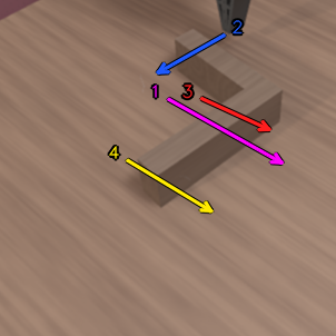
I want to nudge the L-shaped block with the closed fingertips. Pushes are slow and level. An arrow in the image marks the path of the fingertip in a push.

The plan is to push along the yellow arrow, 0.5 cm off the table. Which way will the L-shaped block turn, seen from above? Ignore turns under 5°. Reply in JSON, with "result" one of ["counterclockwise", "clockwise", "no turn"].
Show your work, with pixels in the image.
The push goes from [127, 160] to [211, 210].
In the image, it goes mostly right.
The center of mass is at [216, 109]. Projected to the push's height, it's at [216, 120].
The push's line passes below the center of mass.
Pushing right, below the center of mass, turns it counterclockwise.
Answer: {"result": "counterclockwise"}
